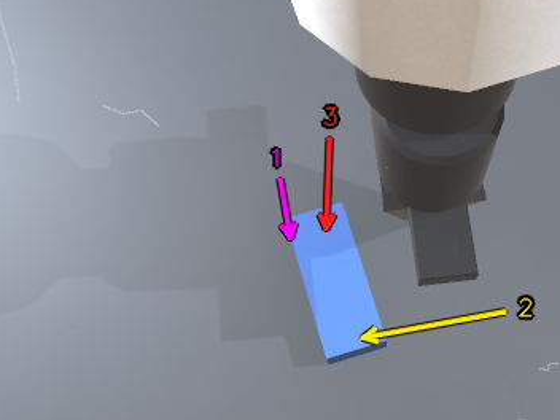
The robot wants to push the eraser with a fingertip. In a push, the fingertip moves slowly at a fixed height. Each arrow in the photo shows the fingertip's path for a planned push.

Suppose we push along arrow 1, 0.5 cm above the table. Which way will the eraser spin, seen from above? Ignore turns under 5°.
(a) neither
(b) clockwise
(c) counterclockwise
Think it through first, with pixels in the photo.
The push goes from (280, 179) to (290, 237).
In the photo, it goes mostly down.
The center of mass is at (335, 282).
The push's line passes left of the center of mass.
Pushing down, left of the center of mass, turns it counterclockwise.
Answer: c
